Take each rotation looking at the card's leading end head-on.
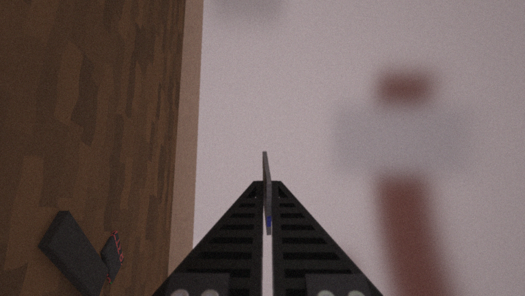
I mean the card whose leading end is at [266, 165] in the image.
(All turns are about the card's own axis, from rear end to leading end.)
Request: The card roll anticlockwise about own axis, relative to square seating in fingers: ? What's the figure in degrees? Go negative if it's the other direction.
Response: 5
